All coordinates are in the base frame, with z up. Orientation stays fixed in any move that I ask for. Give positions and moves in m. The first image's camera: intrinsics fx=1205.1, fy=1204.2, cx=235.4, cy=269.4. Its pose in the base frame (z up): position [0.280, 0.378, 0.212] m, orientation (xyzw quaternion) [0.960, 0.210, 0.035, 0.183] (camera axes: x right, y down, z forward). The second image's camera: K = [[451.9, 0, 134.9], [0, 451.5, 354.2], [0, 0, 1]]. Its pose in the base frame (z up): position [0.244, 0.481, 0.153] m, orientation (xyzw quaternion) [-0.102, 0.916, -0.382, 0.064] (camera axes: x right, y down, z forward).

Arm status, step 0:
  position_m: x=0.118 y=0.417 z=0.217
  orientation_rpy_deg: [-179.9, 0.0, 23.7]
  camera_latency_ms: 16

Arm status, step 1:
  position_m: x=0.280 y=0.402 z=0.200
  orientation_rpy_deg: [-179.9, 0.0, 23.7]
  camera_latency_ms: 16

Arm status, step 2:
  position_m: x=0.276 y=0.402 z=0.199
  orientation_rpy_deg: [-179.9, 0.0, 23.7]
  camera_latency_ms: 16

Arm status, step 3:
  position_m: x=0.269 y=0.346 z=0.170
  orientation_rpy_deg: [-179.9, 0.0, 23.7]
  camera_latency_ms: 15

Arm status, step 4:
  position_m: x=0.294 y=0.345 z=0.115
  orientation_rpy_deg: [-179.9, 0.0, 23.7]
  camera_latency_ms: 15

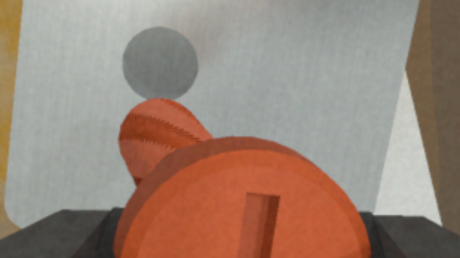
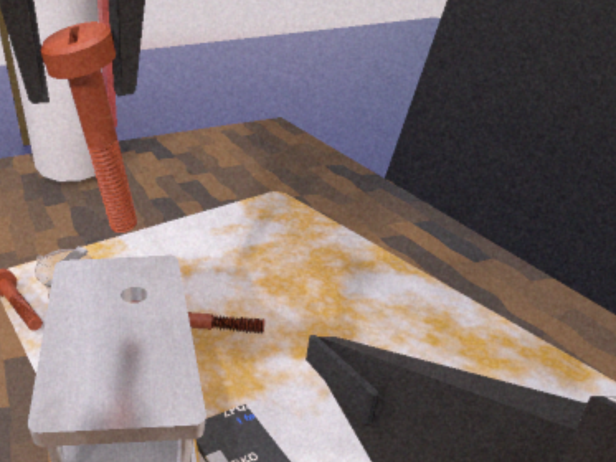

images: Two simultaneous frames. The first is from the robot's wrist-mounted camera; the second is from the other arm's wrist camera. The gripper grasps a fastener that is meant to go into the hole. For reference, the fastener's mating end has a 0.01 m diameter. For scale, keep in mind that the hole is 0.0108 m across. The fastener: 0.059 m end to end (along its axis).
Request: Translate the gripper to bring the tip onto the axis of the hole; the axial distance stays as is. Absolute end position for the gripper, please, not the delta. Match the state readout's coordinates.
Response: x=0.291 y=0.347 z=0.115
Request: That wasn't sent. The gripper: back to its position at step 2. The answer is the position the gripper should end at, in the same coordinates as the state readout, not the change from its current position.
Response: x=0.276 y=0.402 z=0.199
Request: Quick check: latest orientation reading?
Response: [-179.9, 0.0, 23.7]
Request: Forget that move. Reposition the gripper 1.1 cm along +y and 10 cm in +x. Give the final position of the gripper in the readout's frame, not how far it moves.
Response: x=0.394 y=0.356 z=0.115
